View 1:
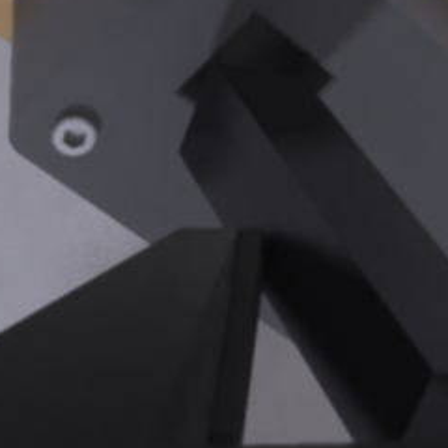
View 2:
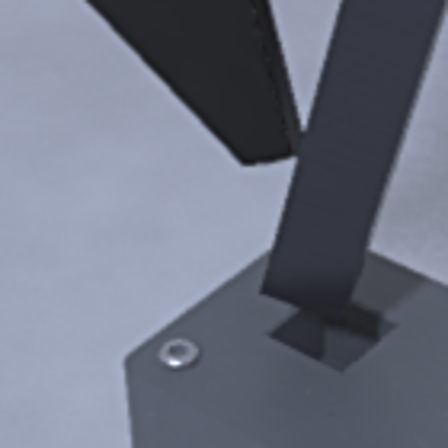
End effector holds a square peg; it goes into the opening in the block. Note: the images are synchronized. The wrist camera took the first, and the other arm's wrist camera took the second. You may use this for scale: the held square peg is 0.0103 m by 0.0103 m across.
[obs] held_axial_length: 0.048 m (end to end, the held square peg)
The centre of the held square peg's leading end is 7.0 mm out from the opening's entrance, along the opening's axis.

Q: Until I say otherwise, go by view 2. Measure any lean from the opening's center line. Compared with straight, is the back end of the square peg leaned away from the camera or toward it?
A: Toward the camera
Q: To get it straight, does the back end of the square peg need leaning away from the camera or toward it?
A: Away from the camera
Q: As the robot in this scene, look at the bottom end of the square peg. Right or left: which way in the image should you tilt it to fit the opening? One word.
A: right
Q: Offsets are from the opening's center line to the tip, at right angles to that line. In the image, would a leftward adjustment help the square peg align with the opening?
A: No
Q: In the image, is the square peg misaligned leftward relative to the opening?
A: Yes
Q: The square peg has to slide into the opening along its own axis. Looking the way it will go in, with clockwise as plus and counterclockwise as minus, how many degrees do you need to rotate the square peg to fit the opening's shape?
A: +23°
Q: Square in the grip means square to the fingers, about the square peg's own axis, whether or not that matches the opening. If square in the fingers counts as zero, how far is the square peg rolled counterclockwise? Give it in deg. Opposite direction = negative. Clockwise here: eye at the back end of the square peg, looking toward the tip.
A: -25
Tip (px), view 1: (241,114)
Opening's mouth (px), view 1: (257,85)
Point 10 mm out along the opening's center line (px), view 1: (271,129)
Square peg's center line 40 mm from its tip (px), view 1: (416,364)
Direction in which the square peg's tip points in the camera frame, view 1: [-0.43, -0.46, 0.78]
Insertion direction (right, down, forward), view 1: [-0.22, -0.42, 0.88]
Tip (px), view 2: (311,283)
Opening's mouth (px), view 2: (332,327)
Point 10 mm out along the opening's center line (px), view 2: (333,263)
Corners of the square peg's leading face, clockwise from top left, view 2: (283,245), (361,273), (340,322), (259,293)
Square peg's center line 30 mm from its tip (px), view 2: (372,81)
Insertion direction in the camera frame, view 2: [-0.05, 0.79, 0.61]
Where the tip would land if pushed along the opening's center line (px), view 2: (311,327)
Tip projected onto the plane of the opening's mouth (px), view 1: (232,83)
